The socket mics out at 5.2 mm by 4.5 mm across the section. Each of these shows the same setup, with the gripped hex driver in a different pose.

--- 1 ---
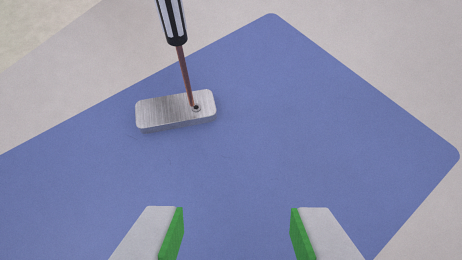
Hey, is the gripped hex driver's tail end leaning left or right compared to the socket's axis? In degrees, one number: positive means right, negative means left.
0.0

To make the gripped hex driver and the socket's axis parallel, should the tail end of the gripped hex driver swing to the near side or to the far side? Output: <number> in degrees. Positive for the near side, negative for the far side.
0.0

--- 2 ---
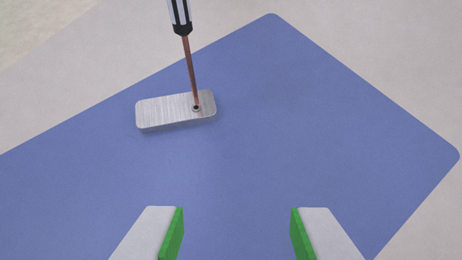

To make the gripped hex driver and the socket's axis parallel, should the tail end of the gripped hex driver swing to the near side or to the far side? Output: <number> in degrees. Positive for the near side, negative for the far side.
9.2

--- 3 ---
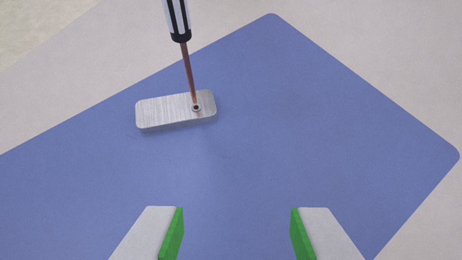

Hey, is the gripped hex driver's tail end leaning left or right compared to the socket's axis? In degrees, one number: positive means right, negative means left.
0.0

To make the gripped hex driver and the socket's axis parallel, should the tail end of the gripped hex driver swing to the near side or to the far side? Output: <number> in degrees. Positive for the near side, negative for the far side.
0.0

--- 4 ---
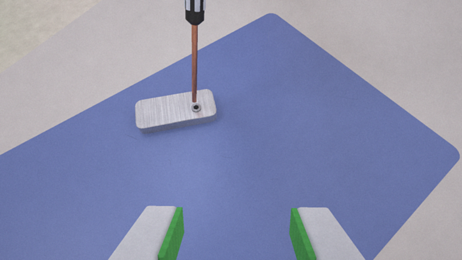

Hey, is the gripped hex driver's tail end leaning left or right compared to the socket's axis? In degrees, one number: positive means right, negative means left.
9.6

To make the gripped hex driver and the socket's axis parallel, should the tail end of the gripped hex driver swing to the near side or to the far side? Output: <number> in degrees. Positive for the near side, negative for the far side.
16.2

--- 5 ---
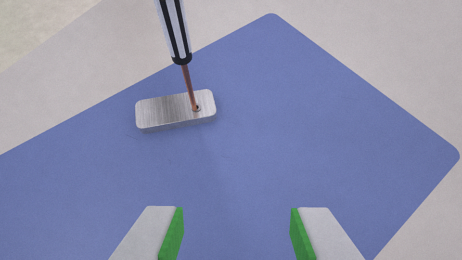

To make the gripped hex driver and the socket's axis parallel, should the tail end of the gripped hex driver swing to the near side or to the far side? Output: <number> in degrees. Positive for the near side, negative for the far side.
-6.4

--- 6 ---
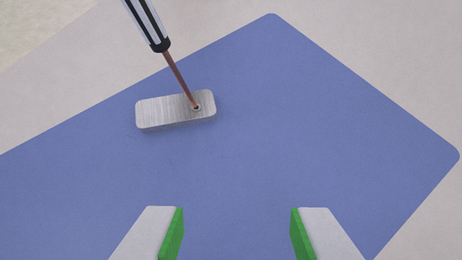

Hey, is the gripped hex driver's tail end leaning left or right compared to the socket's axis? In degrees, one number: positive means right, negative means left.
-10.6

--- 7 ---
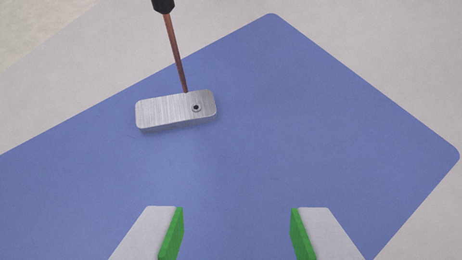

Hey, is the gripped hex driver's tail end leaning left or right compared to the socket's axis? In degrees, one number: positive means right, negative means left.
-0.6

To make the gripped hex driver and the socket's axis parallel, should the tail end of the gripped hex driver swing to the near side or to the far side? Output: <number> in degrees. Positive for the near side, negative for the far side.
7.7

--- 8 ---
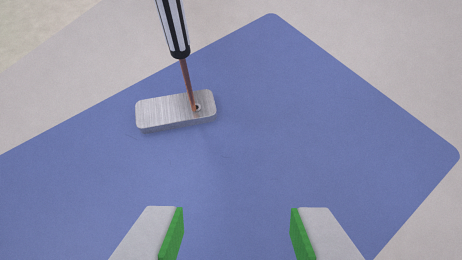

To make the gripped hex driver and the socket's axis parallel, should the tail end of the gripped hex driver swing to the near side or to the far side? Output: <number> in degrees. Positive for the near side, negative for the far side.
-2.3
